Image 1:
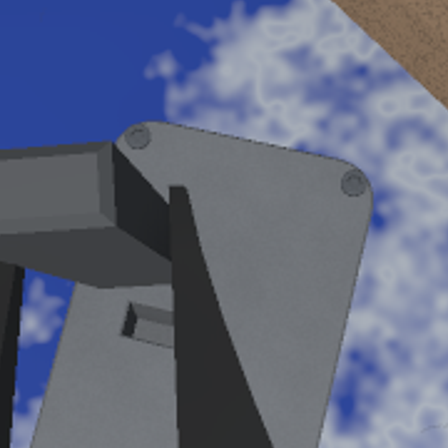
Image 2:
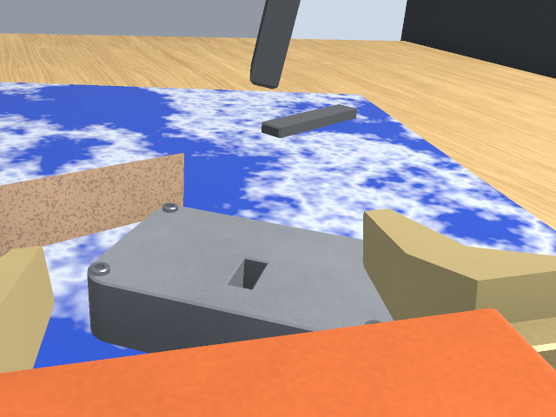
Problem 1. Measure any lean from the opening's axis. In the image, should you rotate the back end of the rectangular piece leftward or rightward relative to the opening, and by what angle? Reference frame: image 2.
Leftward, 10°

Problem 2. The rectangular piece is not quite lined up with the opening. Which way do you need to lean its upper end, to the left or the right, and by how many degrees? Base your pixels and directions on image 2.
To the left, 10°

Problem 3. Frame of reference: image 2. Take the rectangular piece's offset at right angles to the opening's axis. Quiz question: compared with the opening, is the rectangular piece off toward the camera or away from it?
Away from it

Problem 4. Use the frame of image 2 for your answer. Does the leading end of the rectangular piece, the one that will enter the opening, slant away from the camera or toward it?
away
